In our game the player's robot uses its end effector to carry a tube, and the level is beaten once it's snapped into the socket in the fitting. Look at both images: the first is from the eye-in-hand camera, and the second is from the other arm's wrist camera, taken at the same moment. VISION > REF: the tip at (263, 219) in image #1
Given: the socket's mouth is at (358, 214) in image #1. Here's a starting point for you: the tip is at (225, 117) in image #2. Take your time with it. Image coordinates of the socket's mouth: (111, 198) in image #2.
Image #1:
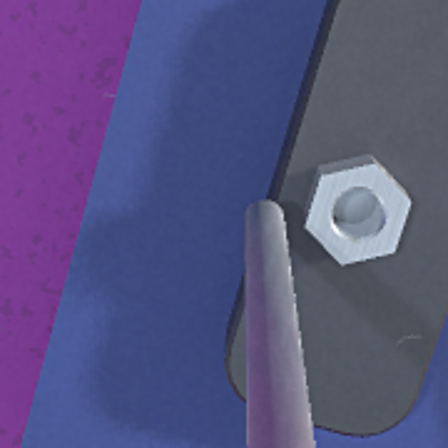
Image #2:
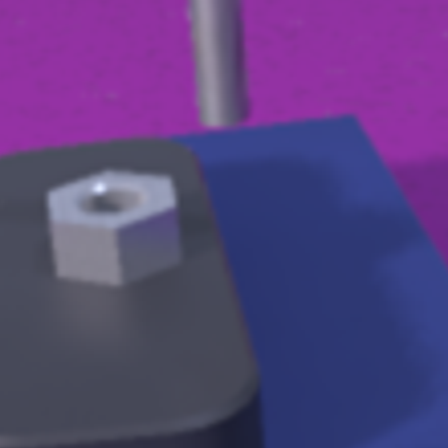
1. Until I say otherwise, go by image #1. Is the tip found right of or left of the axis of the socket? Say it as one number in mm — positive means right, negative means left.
-17.0
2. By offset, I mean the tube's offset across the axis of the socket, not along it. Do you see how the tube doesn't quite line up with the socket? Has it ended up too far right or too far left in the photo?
It's ended up too far left.
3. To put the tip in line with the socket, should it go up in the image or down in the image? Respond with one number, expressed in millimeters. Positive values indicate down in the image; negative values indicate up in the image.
1.5
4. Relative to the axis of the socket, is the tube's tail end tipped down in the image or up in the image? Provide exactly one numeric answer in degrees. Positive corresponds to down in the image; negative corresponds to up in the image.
0
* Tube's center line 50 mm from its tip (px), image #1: (270, 310)
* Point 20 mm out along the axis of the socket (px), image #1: (368, 244)
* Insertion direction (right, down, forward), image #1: [-0.02, -0.25, 0.97]
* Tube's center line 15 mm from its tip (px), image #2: (216, 12)
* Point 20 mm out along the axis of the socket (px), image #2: (94, 60)
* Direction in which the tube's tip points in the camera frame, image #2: [0.14, 0.92, 0.37]
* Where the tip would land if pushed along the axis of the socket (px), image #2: (230, 174)
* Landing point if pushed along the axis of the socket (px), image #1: (263, 207)
